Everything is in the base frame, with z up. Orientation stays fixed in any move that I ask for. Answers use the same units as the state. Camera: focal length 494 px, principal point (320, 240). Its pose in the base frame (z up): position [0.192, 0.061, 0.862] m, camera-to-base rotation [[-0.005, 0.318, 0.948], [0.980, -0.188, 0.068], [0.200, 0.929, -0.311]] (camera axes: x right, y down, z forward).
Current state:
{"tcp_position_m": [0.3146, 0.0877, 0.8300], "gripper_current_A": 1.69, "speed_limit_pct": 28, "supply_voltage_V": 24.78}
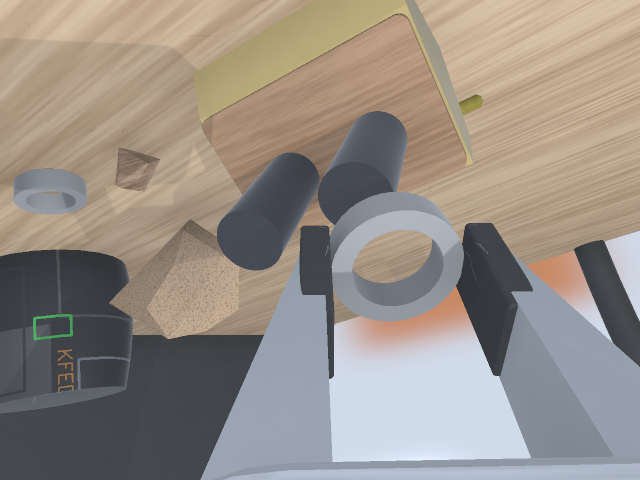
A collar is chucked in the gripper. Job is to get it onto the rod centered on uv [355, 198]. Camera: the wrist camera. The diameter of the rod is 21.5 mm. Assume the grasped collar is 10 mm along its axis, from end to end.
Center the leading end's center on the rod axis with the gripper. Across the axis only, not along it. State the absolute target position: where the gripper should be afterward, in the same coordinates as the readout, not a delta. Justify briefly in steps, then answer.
Now at [0.3146, 0.0877, 0.8300]
Move by [-0.0053, -0.0090, -0.0100]
x: 0.3146 - 0.0053 = 0.3093
y: 0.0877 - 0.0090 = 0.0787
z: 0.8300 - 0.0100 = 0.8200
Answer: [0.3093, 0.0787, 0.8200]
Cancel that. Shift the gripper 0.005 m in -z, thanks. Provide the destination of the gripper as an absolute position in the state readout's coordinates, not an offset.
[0.3146, 0.0877, 0.8250]
